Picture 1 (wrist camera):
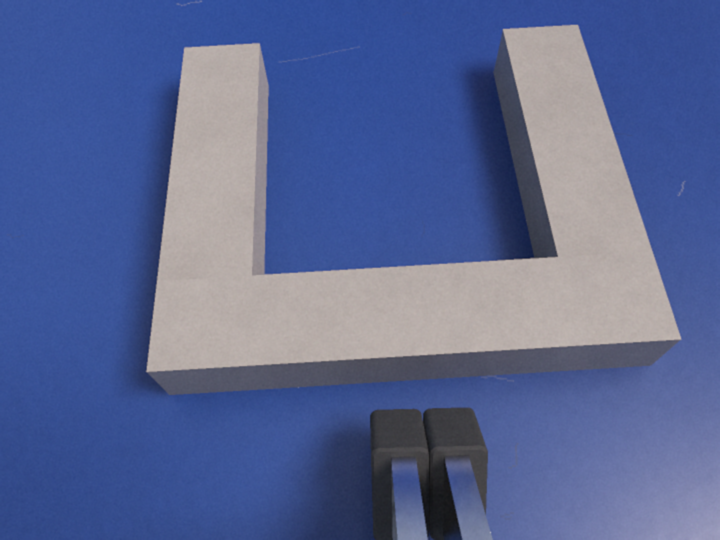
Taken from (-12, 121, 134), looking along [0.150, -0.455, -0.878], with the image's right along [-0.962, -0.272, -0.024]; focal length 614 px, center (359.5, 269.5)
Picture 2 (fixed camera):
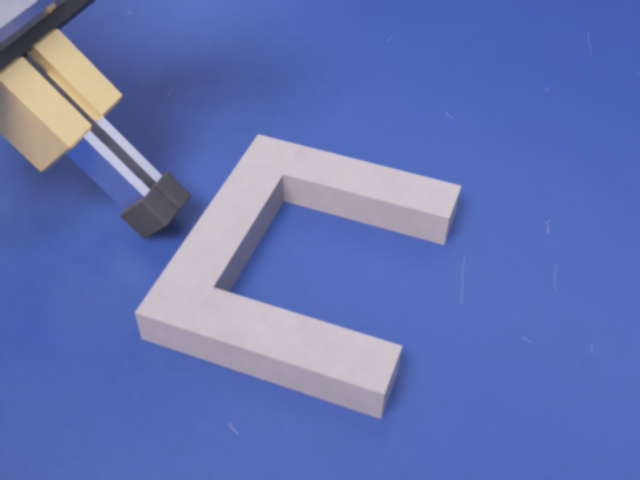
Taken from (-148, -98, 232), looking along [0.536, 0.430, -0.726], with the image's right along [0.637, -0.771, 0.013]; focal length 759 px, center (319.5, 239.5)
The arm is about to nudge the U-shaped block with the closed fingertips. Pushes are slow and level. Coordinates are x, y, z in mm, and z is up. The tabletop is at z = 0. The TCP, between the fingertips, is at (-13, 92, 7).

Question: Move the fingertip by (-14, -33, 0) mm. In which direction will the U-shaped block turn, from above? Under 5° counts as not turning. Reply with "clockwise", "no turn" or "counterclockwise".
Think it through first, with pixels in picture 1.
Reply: The push goes from (422, 451) to (518, 321).
In picture 1, it goes mostly up.
The center of mass is at (397, 223).
The push's line passes right of the center of mass.
Pushing up, right of the center of mass, turns it counterclockwise.
Answer: counterclockwise
